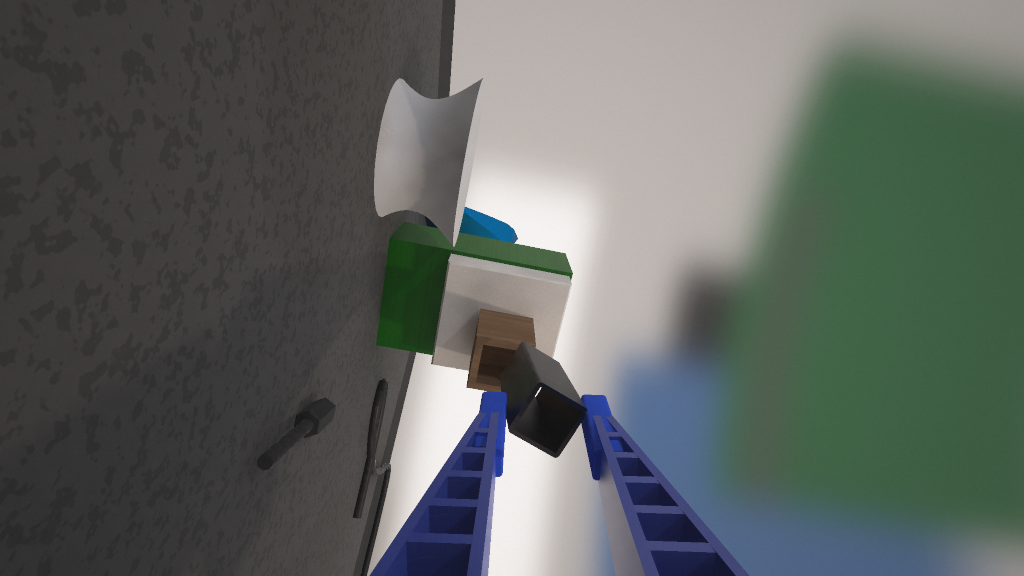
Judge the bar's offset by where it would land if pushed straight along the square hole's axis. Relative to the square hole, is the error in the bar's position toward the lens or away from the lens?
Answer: Toward the lens
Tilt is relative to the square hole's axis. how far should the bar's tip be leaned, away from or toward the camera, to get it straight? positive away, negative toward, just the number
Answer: -11°
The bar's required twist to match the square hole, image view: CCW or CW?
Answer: CCW
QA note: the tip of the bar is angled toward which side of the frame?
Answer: Left
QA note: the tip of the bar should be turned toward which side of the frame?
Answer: Right
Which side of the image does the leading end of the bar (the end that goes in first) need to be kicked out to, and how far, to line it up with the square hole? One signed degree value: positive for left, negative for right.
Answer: -5°
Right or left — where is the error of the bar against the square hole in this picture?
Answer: Right
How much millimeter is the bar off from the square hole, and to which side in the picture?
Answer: 13.1 mm to the right
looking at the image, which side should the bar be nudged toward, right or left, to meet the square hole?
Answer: left
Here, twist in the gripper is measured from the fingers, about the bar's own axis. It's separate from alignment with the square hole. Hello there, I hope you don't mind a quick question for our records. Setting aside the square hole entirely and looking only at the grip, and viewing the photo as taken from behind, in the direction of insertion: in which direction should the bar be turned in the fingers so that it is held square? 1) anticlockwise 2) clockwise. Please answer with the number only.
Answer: 1
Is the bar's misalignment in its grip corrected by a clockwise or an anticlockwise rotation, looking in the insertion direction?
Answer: Anticlockwise
